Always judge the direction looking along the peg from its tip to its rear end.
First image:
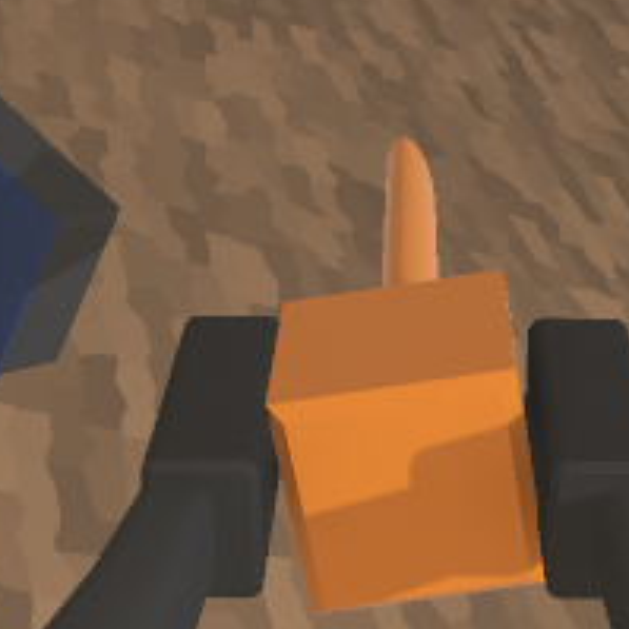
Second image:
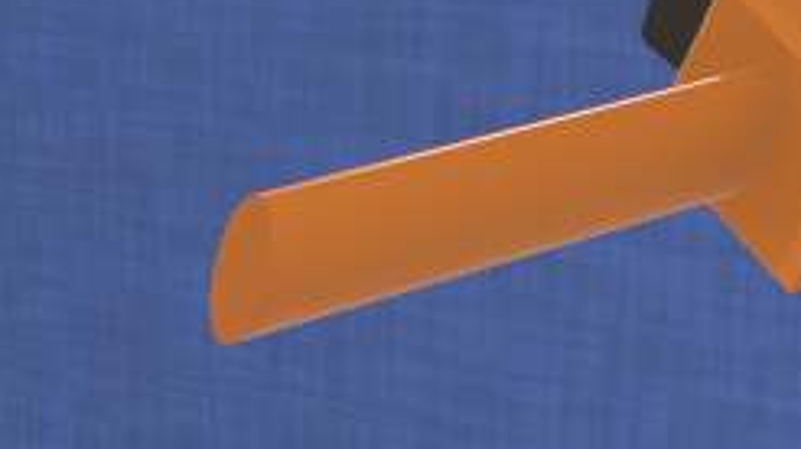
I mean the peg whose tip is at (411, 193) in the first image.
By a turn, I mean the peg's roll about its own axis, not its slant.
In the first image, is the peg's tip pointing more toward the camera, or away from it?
away

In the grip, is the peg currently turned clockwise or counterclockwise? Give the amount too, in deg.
10° clockwise

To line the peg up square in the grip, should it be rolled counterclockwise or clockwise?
counterclockwise
